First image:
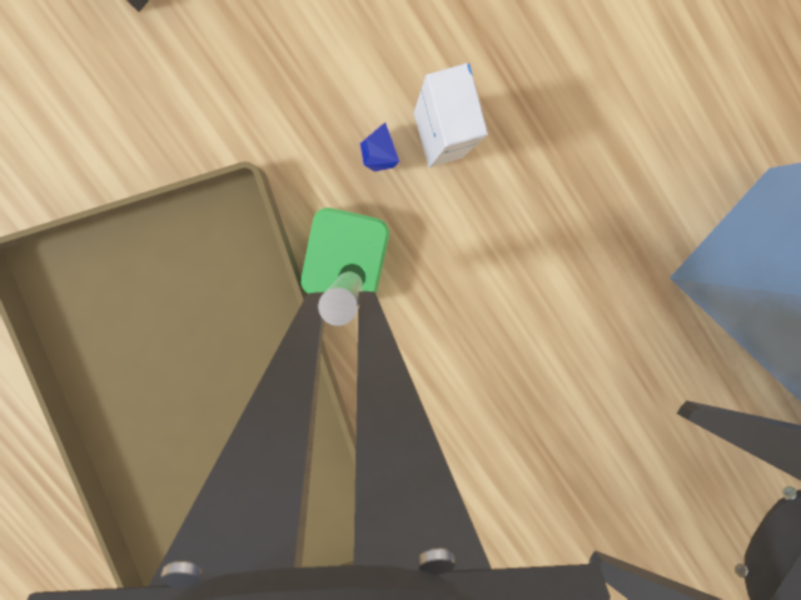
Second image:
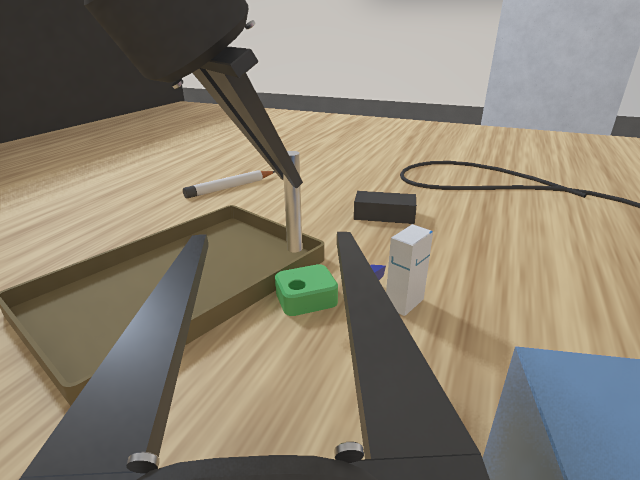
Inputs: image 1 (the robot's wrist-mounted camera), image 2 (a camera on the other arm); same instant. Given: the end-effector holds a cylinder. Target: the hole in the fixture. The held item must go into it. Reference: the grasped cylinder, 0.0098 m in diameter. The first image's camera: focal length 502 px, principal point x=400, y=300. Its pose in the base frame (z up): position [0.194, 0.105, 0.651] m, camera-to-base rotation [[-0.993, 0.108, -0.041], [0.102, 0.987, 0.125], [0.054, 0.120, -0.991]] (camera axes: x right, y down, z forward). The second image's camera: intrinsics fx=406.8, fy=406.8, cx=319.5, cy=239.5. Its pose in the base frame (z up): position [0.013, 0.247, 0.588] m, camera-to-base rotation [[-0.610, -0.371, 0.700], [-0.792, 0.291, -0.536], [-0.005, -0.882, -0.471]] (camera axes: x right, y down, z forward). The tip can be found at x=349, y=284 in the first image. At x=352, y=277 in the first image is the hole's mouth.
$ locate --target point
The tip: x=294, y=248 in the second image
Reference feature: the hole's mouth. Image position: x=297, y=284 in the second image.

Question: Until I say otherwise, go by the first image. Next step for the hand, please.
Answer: It's lined up and straight, so slide it straight in.
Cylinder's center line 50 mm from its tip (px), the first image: x=341, y=300
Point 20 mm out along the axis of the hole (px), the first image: x=350, y=281
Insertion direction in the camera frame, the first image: [-0.05, -0.12, 0.99]
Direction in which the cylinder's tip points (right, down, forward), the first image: [-0.05, -0.12, 0.99]
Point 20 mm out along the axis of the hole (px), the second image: x=296, y=259
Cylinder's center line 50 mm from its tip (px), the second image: x=291, y=174
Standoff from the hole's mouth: 28.2 mm
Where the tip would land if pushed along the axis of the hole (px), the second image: x=296, y=284
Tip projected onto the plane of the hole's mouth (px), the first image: x=352, y=278
